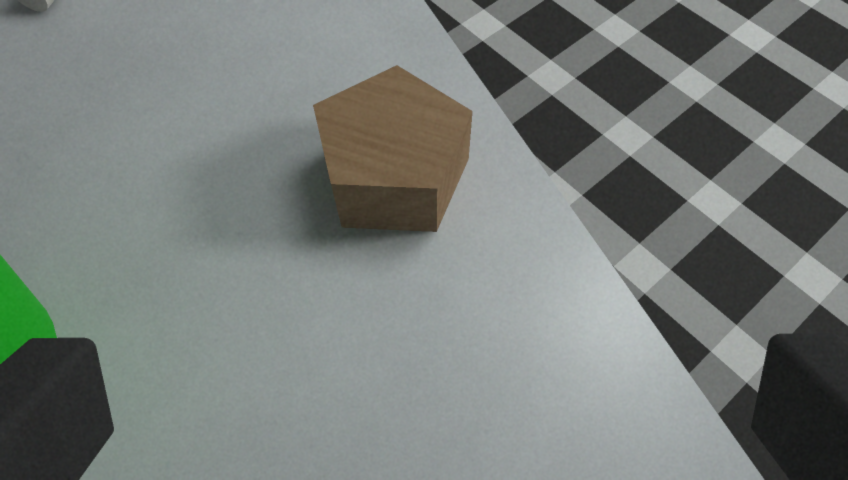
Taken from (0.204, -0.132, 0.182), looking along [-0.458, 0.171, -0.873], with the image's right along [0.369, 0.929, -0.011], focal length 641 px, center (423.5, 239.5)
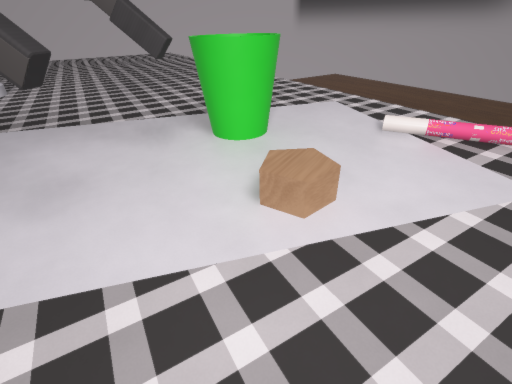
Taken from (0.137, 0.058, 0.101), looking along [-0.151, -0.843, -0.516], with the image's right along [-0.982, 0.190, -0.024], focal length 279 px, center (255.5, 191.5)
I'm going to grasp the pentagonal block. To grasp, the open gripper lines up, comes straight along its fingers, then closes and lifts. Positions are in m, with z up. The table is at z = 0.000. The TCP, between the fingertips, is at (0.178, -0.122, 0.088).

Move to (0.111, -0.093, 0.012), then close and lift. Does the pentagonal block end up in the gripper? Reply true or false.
false

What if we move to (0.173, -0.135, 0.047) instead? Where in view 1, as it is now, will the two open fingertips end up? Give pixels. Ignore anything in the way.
(127, 444) and (602, 442)

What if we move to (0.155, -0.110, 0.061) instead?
(205, 301) and (680, 298)

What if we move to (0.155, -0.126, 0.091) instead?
(50, 258) and (660, 254)

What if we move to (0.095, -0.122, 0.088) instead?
(51, 22) and (515, 17)

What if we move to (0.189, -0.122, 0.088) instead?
(120, 455) and (806, 452)

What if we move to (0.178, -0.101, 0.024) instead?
(310, 430) and (714, 428)
